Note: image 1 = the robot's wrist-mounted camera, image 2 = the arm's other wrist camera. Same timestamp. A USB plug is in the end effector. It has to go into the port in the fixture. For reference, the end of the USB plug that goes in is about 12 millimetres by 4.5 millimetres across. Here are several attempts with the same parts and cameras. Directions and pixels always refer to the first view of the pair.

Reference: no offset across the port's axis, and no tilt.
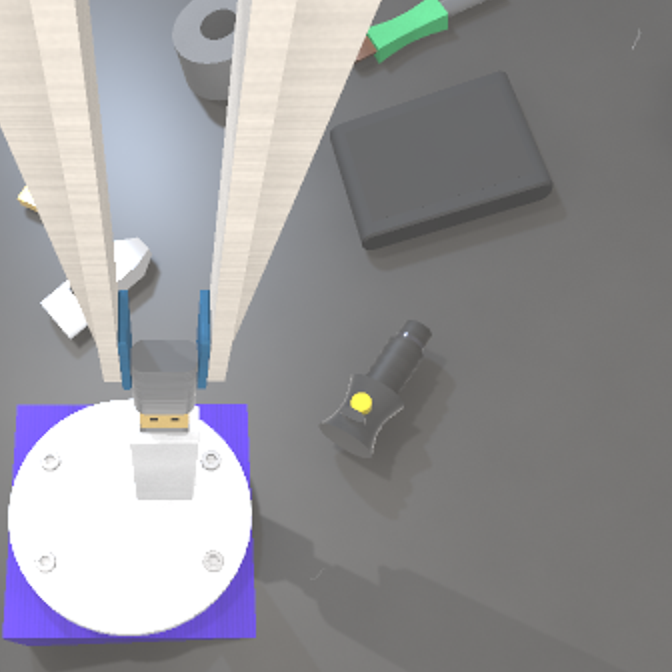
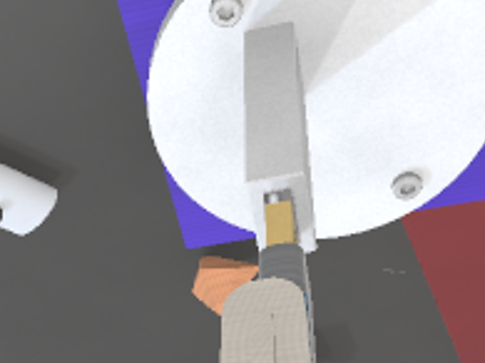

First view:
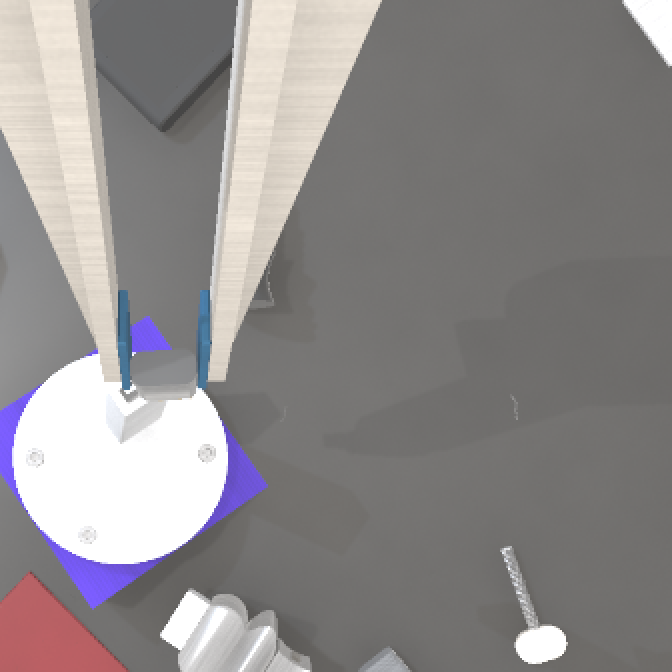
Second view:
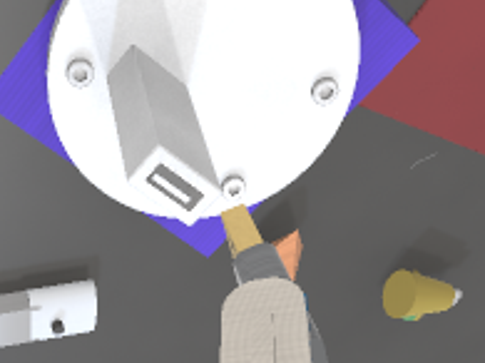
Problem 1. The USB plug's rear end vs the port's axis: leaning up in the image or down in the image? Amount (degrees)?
Down, 5°

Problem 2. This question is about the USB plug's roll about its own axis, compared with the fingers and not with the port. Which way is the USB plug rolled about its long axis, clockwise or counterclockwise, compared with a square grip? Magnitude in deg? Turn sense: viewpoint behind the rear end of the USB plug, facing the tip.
Counterclockwise, 3°

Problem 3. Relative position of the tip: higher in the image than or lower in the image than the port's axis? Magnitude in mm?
Lower, 8.8 mm

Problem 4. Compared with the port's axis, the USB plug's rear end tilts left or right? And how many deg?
Left, 7°

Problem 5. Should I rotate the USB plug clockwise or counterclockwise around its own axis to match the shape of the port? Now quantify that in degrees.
Counterclockwise, 32°

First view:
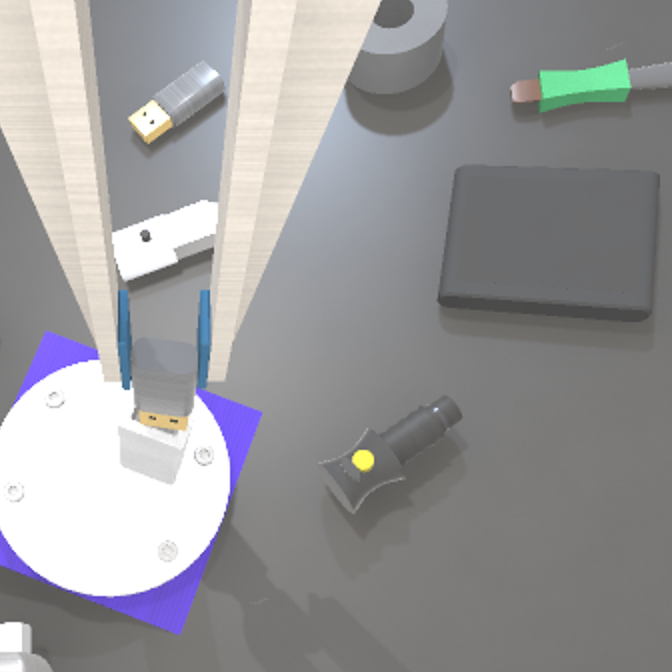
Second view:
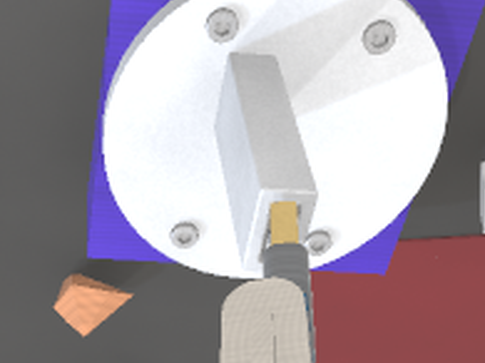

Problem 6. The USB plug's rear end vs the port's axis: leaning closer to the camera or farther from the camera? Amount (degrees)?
Farther, 7°

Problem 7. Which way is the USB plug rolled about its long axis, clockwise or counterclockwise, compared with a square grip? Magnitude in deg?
Clockwise, 9°

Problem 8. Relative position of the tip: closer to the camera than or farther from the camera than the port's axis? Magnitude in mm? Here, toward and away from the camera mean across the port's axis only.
Closer, 0.4 mm

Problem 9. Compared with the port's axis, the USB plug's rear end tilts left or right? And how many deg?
Left, 3°

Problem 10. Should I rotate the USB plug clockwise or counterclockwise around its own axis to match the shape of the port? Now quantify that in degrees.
Clockwise, 12°

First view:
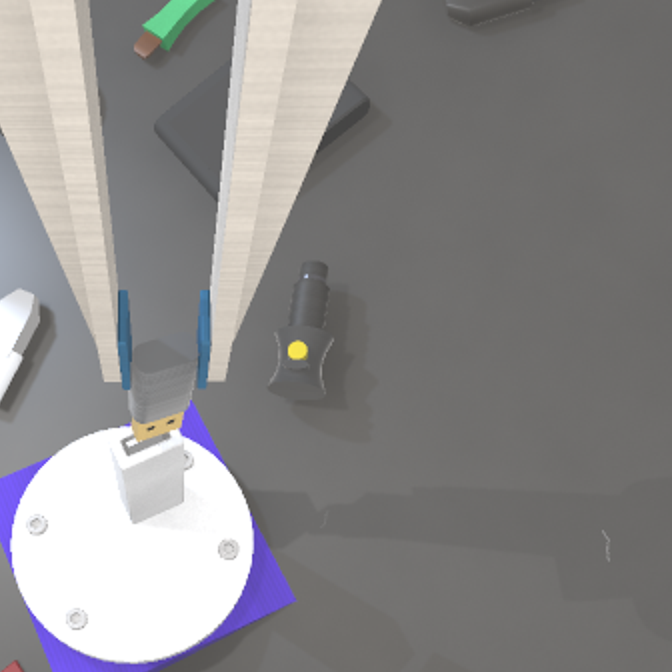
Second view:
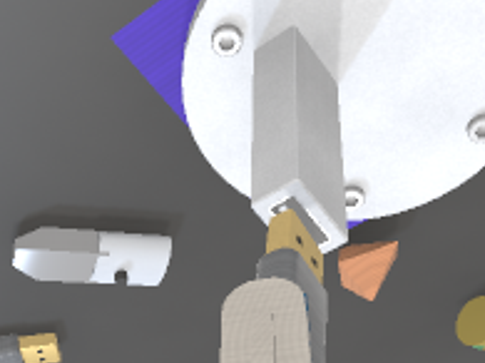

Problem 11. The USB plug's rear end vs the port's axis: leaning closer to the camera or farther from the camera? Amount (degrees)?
Farther, 3°

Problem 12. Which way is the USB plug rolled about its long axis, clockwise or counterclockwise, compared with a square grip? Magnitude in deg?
Counterclockwise, 22°

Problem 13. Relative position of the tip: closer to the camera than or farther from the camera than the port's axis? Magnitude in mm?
0.0 mm

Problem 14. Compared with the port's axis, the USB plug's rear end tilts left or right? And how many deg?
Right, 5°

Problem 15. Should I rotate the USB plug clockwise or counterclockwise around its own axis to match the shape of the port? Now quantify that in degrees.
Counterclockwise, 3°
